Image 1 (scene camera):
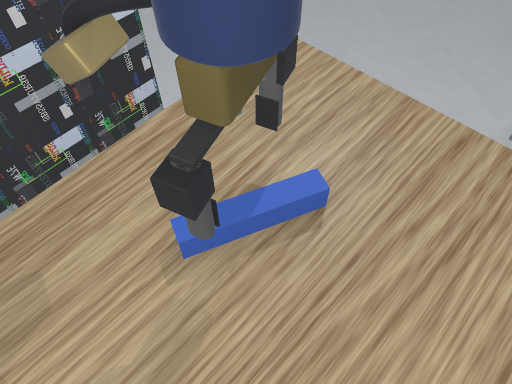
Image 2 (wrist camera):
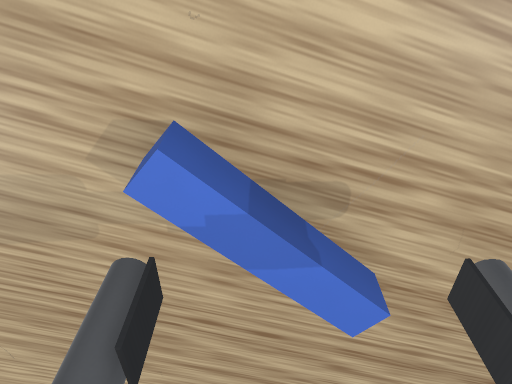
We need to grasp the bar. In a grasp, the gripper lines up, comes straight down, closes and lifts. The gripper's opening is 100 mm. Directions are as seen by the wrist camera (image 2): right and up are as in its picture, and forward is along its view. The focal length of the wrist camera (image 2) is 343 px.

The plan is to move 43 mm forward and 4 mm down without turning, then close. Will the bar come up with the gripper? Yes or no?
Yes

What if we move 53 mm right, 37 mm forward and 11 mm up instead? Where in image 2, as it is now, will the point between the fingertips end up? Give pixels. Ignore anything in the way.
[412, 232]

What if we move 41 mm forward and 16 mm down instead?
[293, 289]

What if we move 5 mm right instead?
[322, 279]

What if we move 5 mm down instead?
[306, 291]
